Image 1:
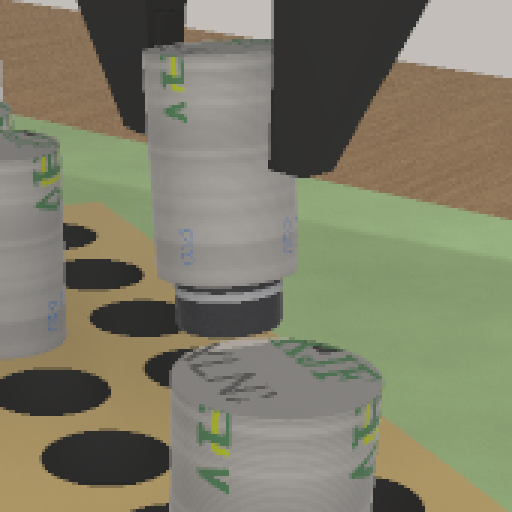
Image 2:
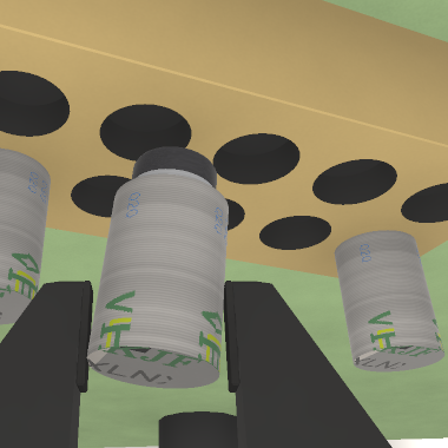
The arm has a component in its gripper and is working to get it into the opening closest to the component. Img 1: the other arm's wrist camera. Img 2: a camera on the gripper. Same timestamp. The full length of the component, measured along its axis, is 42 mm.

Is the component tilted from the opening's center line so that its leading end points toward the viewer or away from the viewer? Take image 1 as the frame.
Toward
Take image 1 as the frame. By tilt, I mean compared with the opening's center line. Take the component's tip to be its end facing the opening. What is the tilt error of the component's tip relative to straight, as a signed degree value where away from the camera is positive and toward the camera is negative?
-5°
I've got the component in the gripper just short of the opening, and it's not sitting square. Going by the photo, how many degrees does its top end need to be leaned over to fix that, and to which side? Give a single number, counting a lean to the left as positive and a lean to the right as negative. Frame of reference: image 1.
-4°
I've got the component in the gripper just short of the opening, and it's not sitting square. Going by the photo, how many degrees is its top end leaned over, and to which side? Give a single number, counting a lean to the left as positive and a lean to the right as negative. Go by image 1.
4°
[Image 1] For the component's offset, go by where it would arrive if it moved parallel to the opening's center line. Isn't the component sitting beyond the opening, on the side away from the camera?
No
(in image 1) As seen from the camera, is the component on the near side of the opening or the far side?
near
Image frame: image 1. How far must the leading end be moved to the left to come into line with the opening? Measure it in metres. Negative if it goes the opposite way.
+0.0046
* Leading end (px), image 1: (229, 324)
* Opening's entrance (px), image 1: (201, 369)
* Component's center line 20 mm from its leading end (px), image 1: (224, 200)
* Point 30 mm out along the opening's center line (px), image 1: (205, 192)
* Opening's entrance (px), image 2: (145, 134)
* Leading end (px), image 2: (175, 171)
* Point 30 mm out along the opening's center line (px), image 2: (144, 256)
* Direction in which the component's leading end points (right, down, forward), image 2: [0.11, -0.85, 0.52]
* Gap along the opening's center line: 0.0098 m
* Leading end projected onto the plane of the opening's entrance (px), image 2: (174, 134)
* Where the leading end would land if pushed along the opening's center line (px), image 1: (228, 380)
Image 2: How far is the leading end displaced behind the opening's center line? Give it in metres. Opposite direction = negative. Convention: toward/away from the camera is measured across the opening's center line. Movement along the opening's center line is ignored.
-0.0001
